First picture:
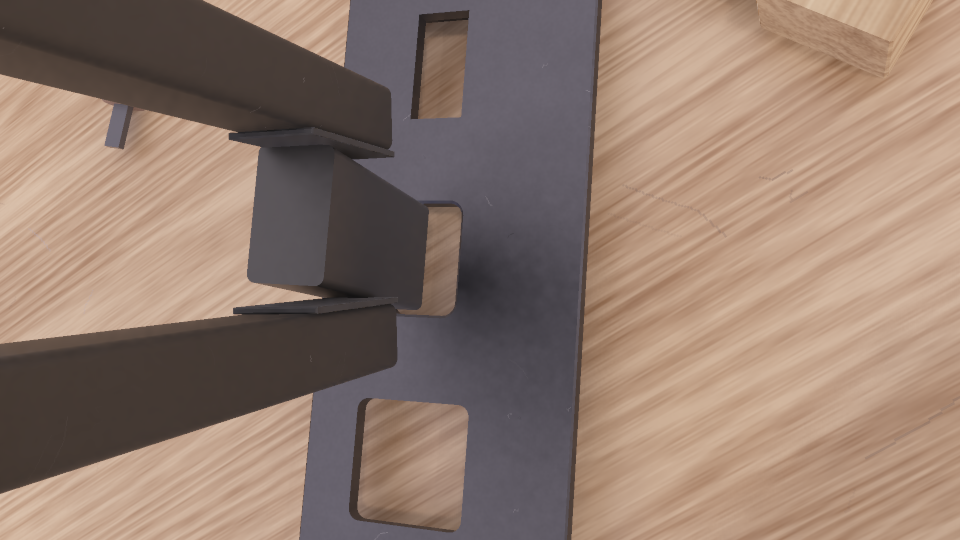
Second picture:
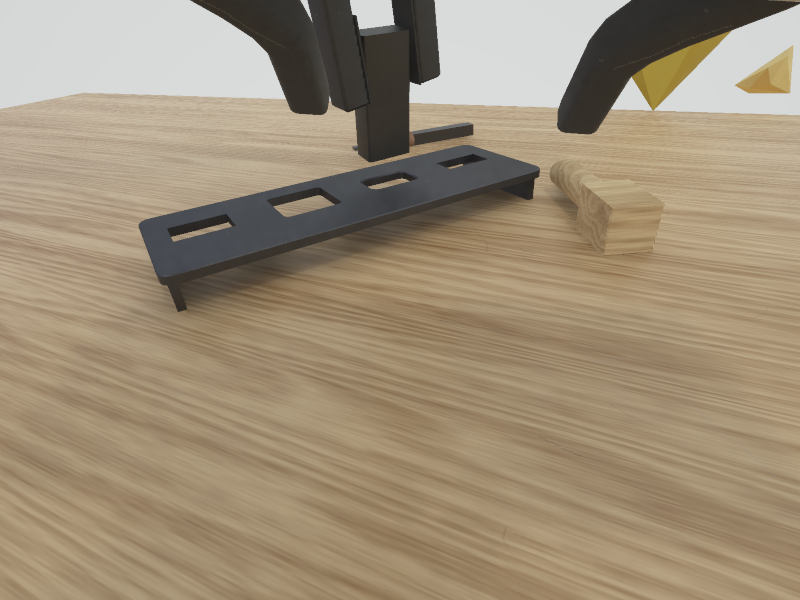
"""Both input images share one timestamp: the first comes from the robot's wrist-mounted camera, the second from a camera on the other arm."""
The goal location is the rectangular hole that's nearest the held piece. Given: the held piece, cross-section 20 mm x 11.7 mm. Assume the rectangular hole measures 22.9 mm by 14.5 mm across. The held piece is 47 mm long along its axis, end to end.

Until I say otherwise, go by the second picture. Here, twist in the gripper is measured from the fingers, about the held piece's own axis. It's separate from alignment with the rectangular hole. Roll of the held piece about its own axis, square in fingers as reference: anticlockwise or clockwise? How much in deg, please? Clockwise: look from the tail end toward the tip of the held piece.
Clockwise, 4 degrees

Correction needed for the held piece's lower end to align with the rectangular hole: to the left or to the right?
Right

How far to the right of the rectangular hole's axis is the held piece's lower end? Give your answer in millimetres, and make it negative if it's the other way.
-2

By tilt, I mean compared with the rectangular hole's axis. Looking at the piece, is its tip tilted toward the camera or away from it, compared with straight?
away

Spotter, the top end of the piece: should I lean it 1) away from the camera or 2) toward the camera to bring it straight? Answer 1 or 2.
1

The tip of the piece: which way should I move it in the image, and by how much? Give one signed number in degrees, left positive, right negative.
-2°

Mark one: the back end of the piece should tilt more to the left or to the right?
left

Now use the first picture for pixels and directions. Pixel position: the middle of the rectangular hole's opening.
[424, 258]

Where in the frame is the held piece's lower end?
[395, 256]

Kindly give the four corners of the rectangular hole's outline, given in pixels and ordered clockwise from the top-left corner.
[396, 203], [461, 202], [453, 316], [387, 313]

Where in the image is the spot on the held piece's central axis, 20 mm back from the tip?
[358, 241]

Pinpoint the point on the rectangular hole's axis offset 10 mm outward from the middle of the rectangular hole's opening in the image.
[403, 250]

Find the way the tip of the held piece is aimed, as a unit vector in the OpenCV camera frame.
[0.23, 0.11, 0.97]

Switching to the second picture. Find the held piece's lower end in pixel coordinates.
[383, 153]

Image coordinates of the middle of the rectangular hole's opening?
[389, 179]

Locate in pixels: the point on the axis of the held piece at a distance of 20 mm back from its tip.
[382, 105]

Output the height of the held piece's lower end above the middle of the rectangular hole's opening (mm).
12 mm

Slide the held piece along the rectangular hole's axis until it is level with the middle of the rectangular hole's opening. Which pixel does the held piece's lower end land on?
[385, 180]

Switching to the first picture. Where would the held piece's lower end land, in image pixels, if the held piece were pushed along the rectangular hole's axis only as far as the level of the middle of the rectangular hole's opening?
[421, 265]

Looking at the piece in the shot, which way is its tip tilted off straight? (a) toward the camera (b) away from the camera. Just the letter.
b

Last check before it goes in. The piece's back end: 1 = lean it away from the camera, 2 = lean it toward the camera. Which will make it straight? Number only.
1
